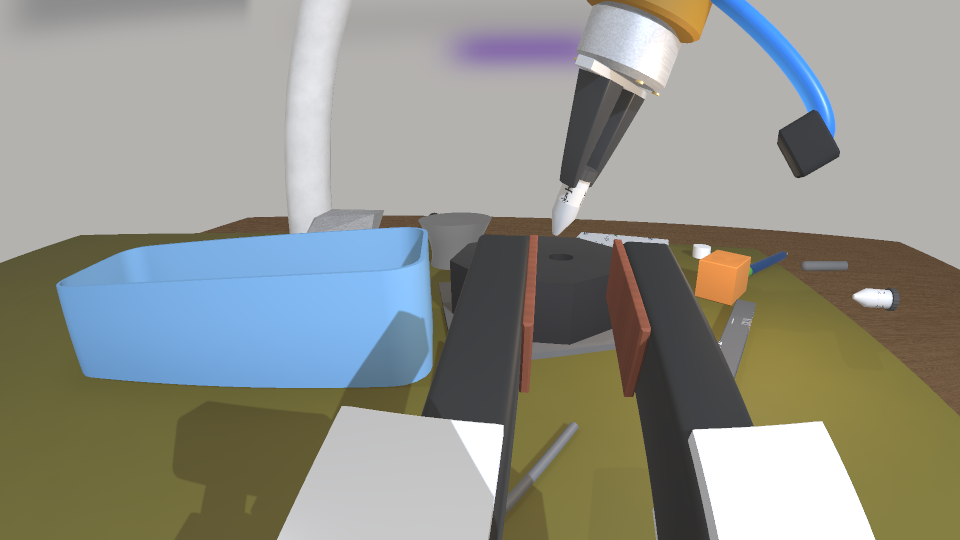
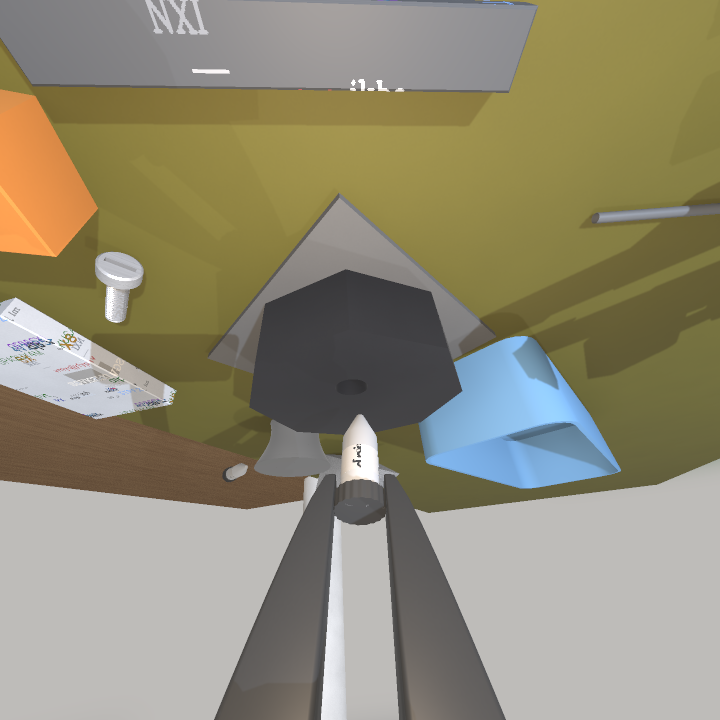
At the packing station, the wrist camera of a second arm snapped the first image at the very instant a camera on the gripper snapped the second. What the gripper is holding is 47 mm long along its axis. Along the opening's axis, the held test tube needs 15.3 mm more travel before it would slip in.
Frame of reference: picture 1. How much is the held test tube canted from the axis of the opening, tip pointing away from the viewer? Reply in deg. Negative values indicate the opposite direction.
7

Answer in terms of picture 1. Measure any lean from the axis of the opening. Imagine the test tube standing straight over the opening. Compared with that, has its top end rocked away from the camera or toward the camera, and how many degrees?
Toward the camera, 7 degrees.

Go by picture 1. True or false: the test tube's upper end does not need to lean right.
true

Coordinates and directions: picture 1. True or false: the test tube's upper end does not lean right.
false

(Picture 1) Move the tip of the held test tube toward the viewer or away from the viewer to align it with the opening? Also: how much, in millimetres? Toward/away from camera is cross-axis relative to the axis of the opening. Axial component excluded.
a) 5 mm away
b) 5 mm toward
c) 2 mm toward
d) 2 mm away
d

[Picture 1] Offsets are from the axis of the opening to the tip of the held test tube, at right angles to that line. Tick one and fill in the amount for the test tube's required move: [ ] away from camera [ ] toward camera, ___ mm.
Away from camera, 2 mm

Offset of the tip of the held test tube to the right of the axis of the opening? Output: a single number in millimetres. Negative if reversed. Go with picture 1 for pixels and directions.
-4
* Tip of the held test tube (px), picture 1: (555, 234)
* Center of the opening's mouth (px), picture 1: (561, 257)
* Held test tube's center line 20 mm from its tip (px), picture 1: (566, 205)
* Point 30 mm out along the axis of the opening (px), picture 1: (562, 210)
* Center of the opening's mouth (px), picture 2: (351, 387)
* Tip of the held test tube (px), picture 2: (359, 417)
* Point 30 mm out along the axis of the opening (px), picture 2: (354, 445)
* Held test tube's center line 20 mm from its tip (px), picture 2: (359, 450)
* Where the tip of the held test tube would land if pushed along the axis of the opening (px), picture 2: (358, 390)
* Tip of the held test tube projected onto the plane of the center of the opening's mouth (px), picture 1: (554, 257)

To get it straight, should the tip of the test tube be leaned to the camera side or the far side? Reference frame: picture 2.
Lean it 21° to the camera side.

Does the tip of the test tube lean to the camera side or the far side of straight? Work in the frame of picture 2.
It leans to the far side, by 21°.
